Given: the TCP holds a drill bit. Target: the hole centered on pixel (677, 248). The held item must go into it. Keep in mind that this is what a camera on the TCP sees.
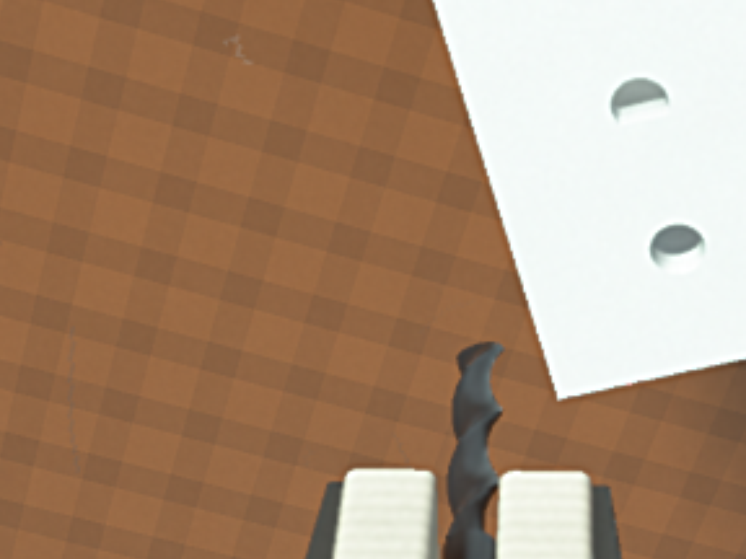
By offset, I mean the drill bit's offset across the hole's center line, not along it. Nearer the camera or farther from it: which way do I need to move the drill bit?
Nearer the camera.
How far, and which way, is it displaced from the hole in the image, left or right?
18.6 mm left
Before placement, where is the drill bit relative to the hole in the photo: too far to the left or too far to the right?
It's too far to the left.
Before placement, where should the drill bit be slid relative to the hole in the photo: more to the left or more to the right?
It should be slid more to the right.
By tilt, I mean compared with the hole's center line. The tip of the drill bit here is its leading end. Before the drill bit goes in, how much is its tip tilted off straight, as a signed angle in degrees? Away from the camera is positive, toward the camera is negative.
+3°
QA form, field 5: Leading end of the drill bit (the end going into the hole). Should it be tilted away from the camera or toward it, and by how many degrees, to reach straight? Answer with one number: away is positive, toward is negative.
-3°
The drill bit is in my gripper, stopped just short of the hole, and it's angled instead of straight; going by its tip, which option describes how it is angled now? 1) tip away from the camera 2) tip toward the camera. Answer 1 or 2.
1
